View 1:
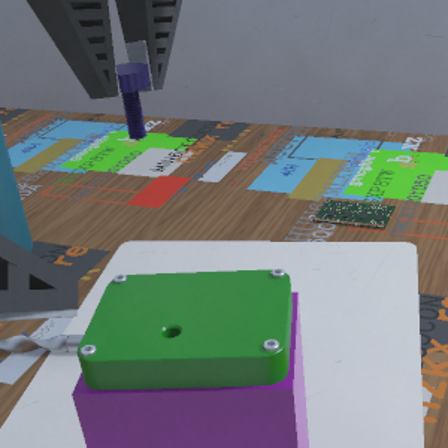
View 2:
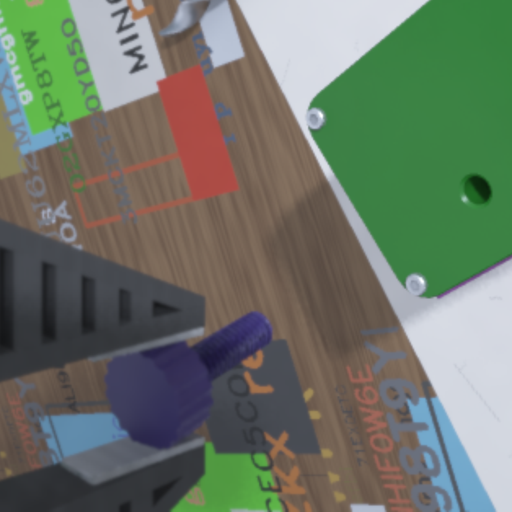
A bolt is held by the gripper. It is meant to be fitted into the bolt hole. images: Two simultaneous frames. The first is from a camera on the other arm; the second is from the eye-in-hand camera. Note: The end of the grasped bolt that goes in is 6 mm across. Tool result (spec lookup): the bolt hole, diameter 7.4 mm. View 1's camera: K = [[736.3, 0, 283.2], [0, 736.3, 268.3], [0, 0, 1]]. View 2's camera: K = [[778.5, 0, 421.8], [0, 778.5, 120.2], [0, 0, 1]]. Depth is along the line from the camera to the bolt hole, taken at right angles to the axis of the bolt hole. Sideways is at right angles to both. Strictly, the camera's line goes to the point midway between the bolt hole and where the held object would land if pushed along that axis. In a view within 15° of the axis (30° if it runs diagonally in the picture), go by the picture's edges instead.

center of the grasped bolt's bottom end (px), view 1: [137, 136]
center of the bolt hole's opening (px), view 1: [171, 331]
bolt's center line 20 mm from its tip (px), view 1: [127, 78]
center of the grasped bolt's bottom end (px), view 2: [259, 328]
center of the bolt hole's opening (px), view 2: [475, 191]
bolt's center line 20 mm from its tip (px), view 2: [160, 389]
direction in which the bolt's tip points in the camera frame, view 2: [0.49, -0.18, 0.85]
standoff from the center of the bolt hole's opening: 81.9 mm
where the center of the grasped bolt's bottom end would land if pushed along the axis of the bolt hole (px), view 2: [480, 191]
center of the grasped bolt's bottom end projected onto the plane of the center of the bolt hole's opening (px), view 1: [173, 332]
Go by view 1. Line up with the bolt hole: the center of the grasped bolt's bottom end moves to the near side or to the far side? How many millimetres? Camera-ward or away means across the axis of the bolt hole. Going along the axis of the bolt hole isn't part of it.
far side, 1.0 mm
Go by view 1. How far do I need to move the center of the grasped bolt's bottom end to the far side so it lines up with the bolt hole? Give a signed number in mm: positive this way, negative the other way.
1.0
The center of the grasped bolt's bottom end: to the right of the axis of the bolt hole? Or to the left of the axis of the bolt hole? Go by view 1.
right
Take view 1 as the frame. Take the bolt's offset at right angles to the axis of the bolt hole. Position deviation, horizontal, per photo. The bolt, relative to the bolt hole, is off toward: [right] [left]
Right
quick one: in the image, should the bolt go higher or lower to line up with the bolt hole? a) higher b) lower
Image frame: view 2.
a
